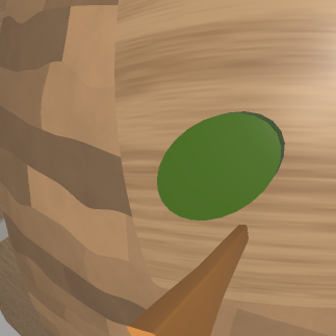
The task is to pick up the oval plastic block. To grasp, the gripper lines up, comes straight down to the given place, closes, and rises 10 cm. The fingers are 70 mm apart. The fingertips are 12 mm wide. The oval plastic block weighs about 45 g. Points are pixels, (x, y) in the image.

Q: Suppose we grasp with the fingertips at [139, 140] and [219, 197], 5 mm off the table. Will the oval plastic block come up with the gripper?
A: No
